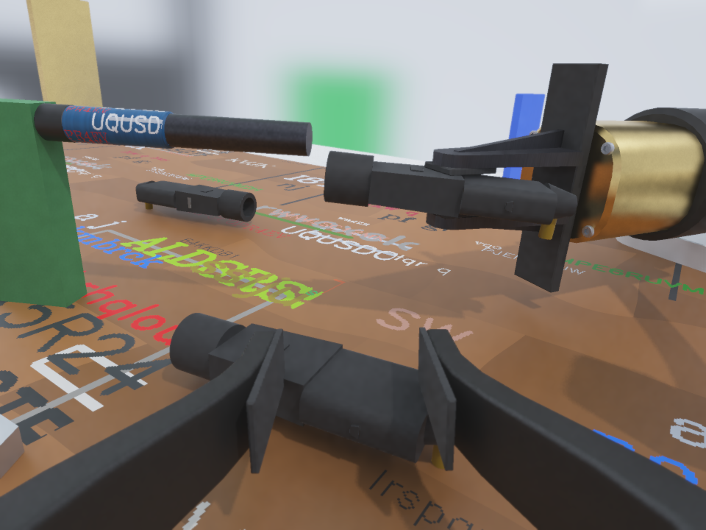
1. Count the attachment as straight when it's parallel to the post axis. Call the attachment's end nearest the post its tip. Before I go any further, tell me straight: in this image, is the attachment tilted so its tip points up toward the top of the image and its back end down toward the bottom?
Yes

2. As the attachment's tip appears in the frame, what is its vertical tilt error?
Tip tilted up

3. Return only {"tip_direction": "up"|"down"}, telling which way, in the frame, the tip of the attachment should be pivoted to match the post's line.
{"tip_direction": "down"}

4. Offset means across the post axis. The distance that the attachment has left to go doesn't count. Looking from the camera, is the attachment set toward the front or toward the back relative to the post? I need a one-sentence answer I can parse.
It is set toward the back.

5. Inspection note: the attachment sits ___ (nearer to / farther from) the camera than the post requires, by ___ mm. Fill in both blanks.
Farther from, 6.4 mm

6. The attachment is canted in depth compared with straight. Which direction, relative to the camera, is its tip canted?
Toward the camera

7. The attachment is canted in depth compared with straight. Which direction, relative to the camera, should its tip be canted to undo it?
Away from the camera

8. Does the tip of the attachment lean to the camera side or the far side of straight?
It leans to the camera side, by 3°.

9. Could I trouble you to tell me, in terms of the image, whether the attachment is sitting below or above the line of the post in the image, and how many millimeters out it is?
Below, 12.8 mm

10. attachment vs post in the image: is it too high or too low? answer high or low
low

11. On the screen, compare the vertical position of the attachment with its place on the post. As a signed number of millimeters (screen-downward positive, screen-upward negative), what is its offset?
+12.8 mm
